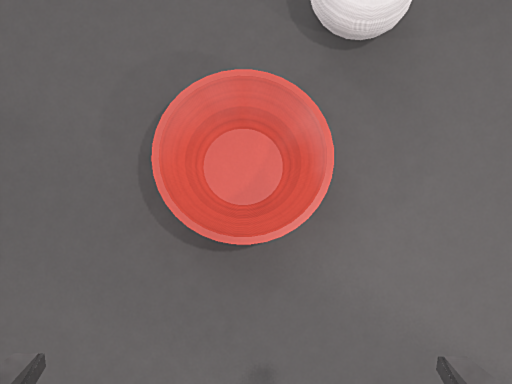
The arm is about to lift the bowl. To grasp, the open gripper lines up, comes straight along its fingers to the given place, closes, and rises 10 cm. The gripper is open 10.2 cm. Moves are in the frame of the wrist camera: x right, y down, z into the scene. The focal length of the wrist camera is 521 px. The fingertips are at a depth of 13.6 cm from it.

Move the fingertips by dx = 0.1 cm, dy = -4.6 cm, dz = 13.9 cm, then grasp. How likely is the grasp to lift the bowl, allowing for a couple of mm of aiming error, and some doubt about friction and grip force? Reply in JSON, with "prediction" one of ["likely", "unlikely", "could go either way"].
{"prediction": "could go either way"}

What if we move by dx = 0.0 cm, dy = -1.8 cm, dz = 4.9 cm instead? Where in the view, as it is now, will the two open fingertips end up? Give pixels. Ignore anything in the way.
[101, 263] and [389, 267]
